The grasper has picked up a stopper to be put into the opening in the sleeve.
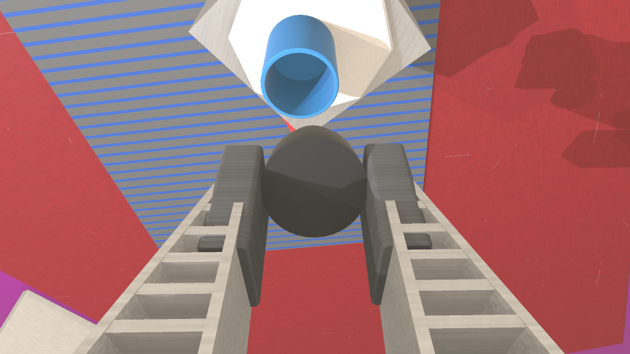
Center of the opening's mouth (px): (299,86)
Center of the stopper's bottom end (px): (312,155)
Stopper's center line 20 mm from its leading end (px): (313,182)
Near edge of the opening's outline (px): (299,52)
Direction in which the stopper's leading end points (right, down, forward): [-0.02, -0.35, 0.94]
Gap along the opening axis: 28 mm
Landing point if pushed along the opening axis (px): (312,100)
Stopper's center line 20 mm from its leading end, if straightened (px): (313,210)
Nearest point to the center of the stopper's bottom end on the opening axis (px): (297,140)
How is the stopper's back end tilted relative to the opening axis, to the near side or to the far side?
Near side
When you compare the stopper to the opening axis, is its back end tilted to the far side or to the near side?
Near side
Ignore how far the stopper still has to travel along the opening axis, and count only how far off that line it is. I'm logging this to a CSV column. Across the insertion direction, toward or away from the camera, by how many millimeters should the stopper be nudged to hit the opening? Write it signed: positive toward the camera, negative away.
5
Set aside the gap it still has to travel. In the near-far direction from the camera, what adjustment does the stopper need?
Move it nearer the camera.
